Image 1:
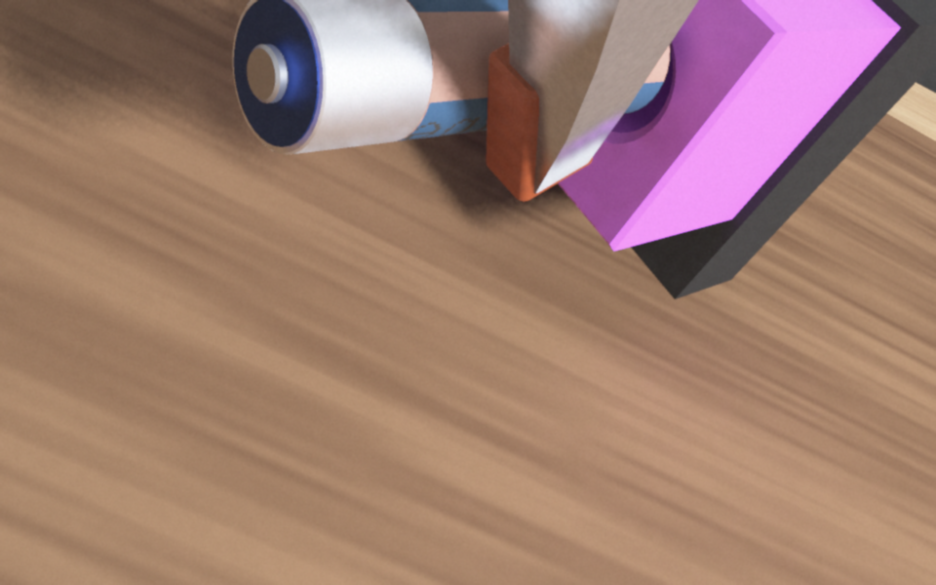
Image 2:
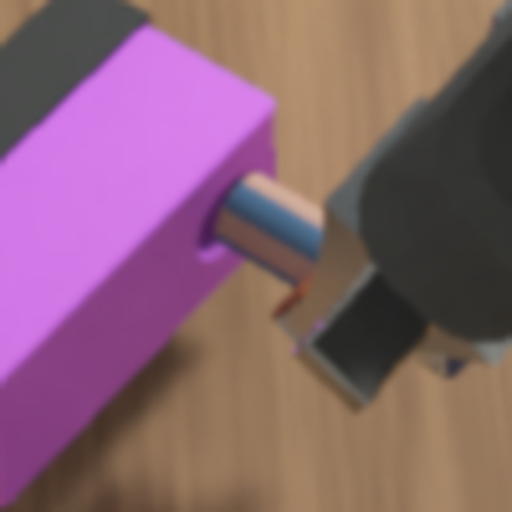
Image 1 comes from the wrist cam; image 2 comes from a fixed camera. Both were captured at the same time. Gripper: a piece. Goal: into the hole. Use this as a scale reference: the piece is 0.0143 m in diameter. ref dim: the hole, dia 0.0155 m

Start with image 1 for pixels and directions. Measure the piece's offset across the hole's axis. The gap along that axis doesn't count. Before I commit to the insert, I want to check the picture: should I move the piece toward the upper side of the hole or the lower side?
Move it toward the lower side in the picture.

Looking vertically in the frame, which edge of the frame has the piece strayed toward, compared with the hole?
The top edge

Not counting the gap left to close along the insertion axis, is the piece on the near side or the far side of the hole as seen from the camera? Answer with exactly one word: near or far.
near

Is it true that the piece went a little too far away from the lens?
No

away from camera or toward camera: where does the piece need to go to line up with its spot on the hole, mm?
away from camera, 2.7 mm
